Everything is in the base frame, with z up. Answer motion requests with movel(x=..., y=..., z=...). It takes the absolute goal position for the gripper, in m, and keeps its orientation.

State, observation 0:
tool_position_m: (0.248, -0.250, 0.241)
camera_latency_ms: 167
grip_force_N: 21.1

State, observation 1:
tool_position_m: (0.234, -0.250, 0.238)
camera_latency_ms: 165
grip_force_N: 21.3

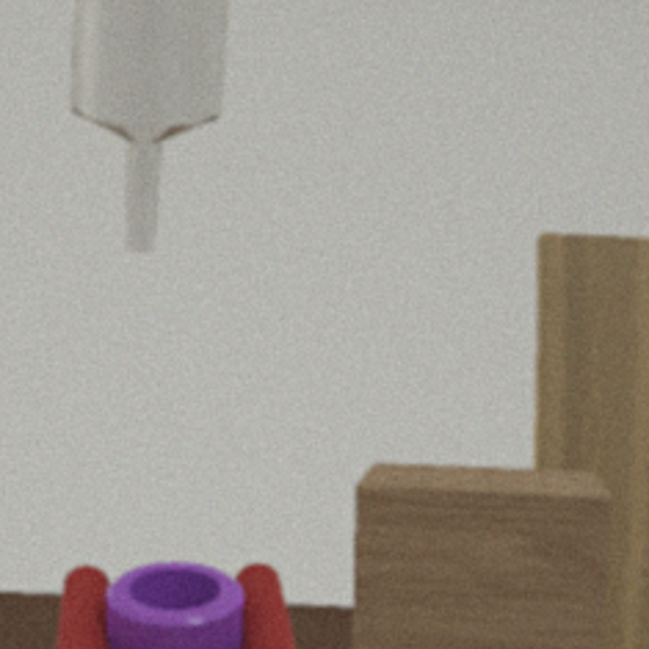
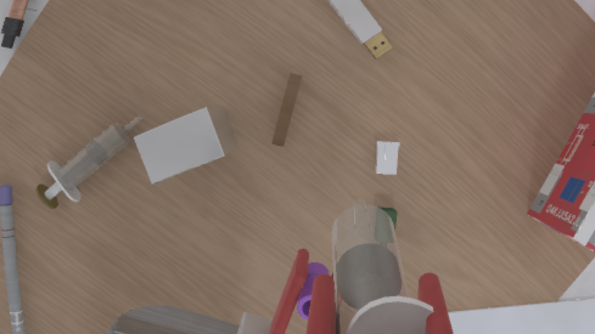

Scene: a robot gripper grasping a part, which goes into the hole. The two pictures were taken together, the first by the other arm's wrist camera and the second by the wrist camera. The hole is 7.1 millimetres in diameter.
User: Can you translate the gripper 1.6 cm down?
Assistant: movel(x=0.234, y=-0.250, z=0.222)

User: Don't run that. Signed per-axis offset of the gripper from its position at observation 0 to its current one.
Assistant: (-0.014, 0.000, -0.003)
